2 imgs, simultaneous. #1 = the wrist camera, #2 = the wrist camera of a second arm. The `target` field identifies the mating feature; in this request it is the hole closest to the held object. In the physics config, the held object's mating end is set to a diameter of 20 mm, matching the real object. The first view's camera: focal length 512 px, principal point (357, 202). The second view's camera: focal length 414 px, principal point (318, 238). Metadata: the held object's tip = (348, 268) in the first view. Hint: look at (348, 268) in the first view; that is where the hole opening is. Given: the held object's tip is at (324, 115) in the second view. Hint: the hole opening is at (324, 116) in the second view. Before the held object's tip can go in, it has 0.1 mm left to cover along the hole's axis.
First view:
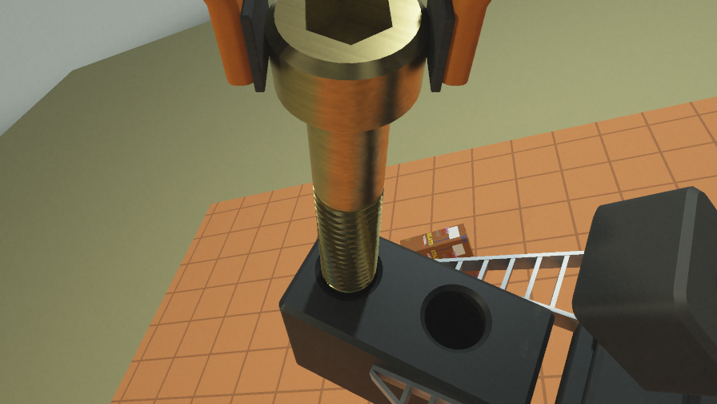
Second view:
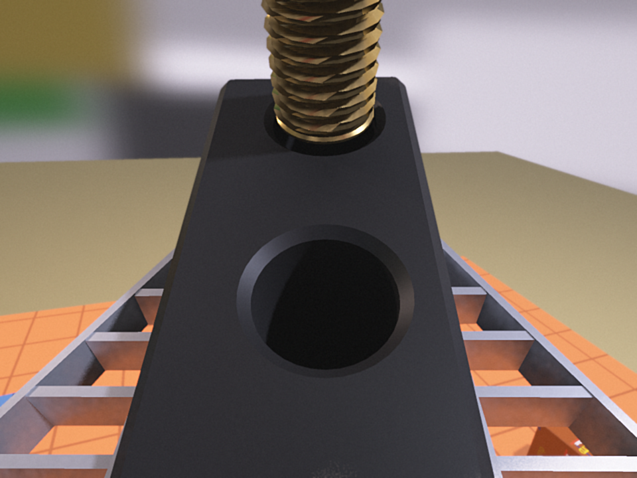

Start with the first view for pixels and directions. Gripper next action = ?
It's lined up and straight, so push it straight in.

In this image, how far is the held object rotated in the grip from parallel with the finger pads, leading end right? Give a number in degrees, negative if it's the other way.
0.0
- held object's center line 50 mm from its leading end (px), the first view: (348, 190)
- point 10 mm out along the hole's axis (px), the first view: (348, 256)
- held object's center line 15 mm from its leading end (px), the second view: (323, 41)
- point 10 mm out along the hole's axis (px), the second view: (324, 69)
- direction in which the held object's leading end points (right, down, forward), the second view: [0.02, 0.63, 0.78]
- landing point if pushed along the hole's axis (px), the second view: (324, 116)
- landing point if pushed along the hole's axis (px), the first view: (348, 268)
